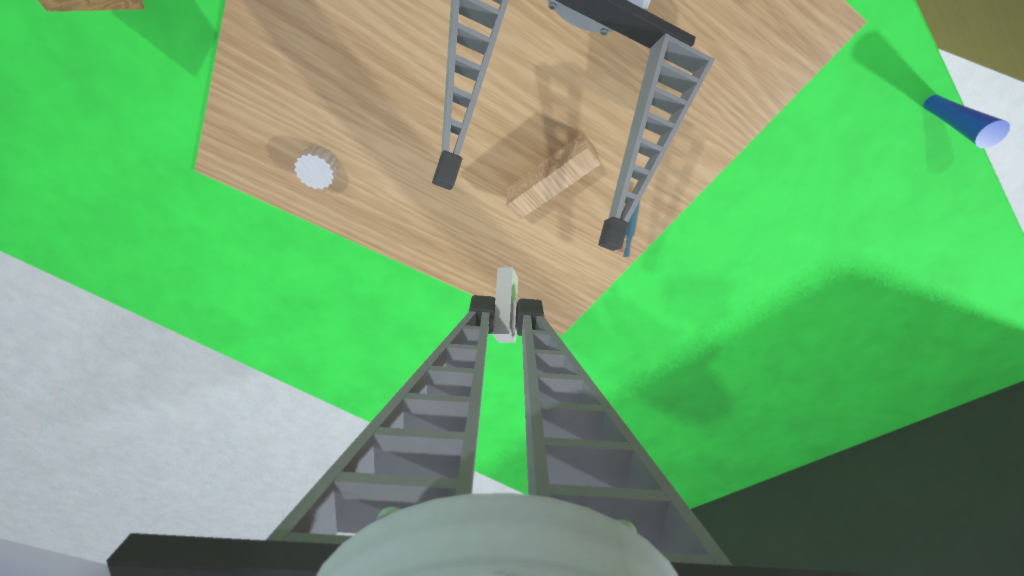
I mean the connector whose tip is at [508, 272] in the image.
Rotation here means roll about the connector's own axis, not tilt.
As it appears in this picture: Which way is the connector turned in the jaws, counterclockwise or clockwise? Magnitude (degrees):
15 deg counterclockwise

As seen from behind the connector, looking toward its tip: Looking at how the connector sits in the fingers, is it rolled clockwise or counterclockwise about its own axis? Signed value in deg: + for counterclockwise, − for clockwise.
15

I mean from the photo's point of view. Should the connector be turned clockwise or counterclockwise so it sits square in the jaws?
clockwise
